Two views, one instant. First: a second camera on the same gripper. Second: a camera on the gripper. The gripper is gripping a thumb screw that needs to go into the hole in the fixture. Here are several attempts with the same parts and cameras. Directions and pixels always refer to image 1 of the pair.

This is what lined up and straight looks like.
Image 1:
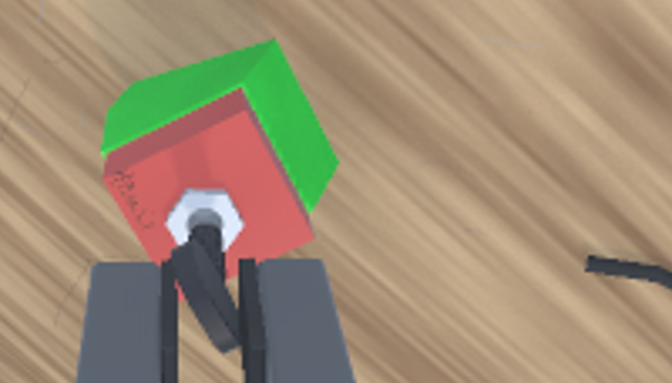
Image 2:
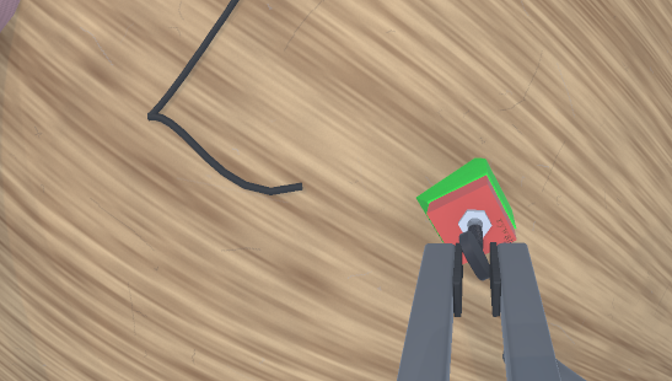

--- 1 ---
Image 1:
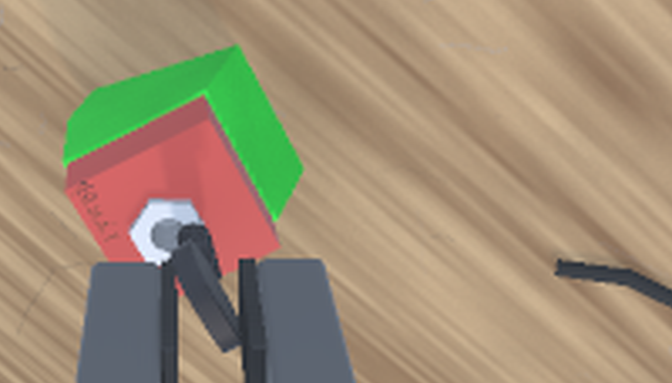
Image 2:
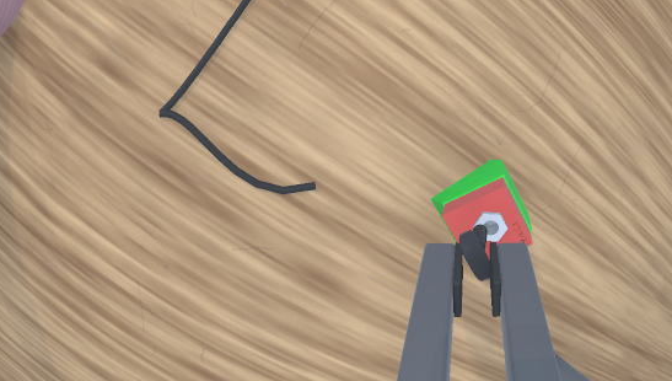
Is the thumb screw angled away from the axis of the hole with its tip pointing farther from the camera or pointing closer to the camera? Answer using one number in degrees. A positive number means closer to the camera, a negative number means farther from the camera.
0.5
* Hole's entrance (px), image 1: [168, 235]
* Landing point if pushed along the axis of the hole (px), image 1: [193, 232]
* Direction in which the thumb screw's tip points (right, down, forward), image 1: [-0.09, -0.28, 0.96]

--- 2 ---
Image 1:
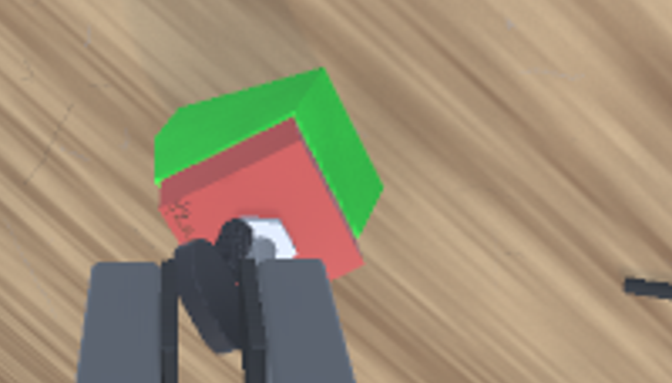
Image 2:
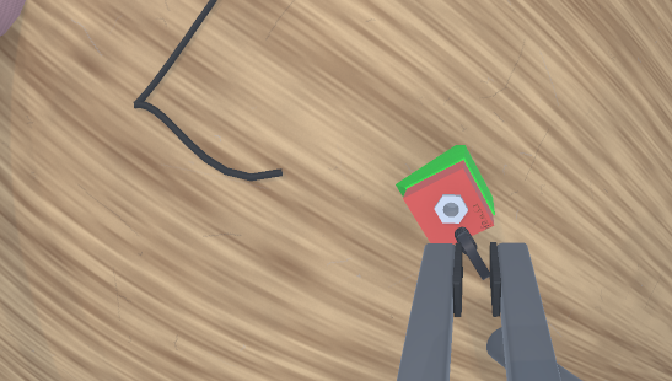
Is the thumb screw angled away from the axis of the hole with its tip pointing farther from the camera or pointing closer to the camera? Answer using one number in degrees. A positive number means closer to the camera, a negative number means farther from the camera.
0.9
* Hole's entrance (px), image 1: [258, 252]
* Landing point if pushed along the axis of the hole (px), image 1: [235, 215]
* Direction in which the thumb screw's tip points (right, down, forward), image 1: [0.25, -0.31, 0.92]

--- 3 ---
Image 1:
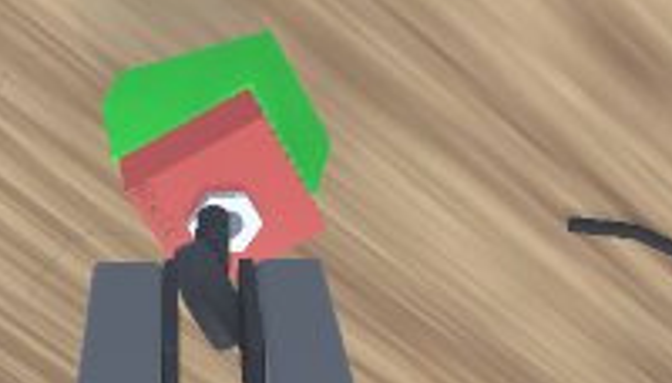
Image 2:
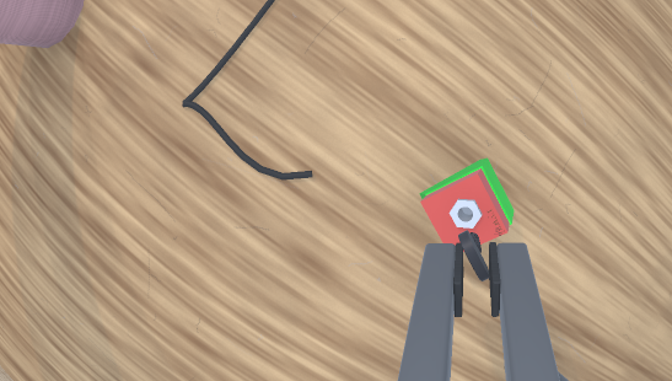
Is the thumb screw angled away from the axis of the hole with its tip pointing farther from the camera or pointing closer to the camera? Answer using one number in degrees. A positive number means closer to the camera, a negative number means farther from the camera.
0.7
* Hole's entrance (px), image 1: [225, 225]
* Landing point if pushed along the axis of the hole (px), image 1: [204, 192]
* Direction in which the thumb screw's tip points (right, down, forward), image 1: [0.05, -0.44, 0.89]

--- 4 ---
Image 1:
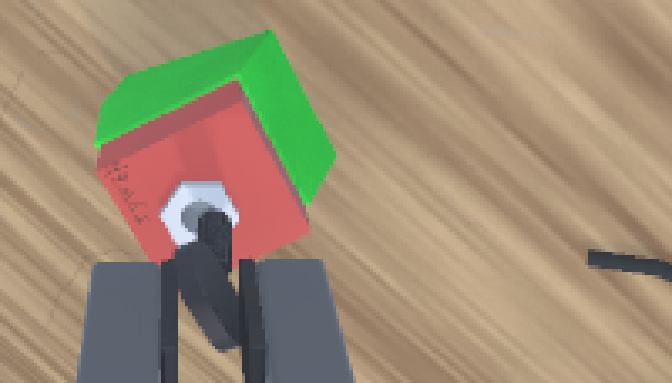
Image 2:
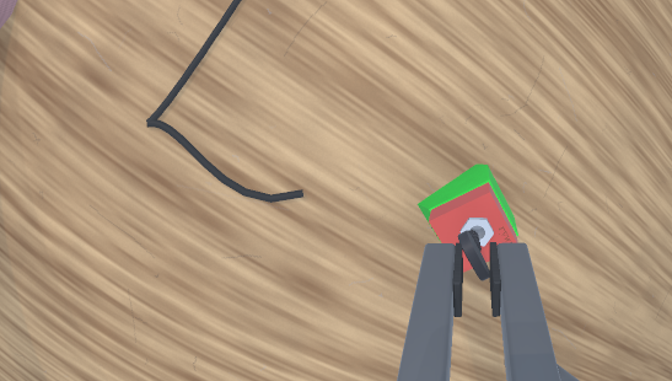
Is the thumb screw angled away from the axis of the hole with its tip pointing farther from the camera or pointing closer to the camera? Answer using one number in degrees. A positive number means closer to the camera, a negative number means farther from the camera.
7.4
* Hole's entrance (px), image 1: [199, 217]
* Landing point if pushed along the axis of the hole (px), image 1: [214, 215]
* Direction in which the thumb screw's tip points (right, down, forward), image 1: [0.07, -0.40, 0.92]
